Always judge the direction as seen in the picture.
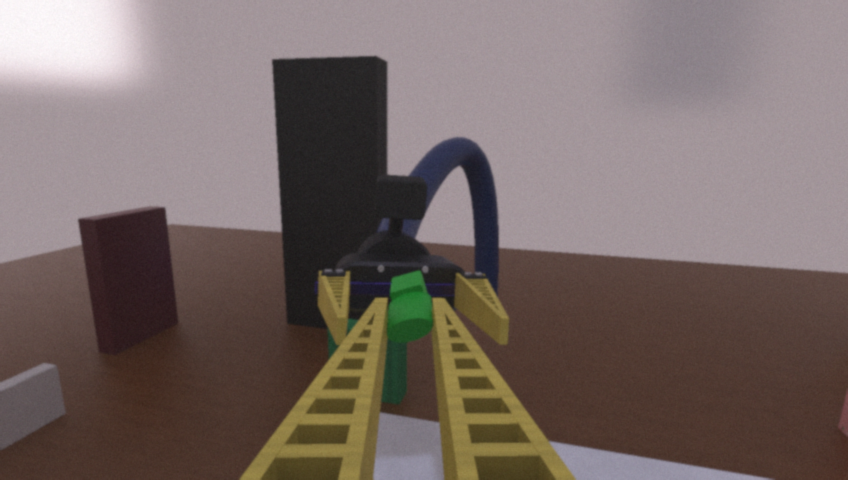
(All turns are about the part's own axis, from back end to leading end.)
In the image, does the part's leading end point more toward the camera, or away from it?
away
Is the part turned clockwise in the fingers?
no
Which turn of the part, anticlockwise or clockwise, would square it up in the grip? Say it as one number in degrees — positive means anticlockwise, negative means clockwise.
-16
